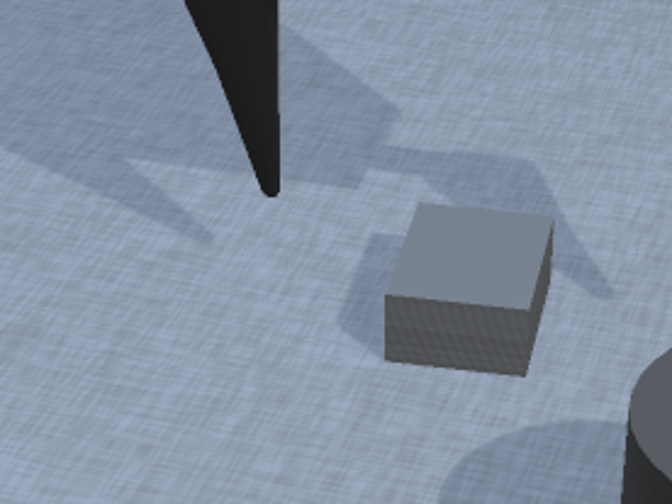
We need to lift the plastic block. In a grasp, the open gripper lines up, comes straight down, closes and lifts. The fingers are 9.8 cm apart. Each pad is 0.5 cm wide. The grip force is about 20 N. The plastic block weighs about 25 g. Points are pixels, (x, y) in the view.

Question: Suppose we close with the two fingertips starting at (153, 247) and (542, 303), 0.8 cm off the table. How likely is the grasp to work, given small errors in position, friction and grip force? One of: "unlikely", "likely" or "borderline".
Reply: borderline
